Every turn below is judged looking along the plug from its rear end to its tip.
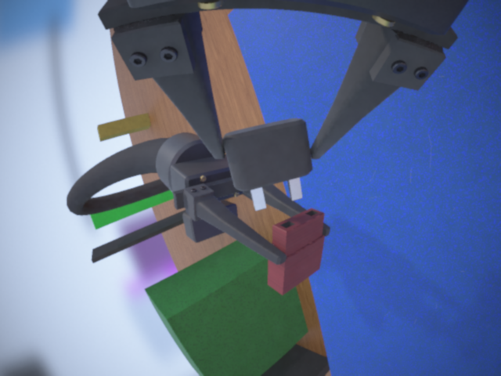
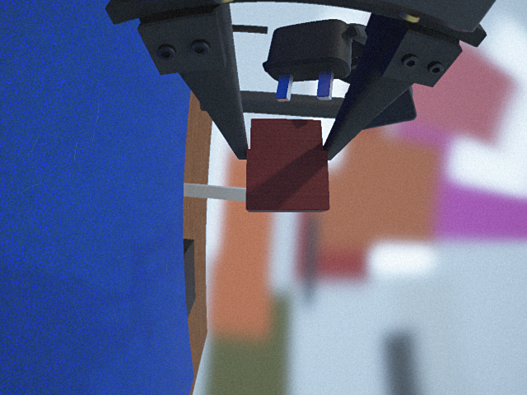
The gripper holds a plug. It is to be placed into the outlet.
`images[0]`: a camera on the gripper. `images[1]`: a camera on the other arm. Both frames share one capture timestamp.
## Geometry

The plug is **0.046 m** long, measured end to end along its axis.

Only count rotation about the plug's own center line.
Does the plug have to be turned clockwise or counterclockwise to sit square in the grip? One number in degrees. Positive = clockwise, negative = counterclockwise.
9
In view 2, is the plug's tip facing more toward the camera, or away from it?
toward
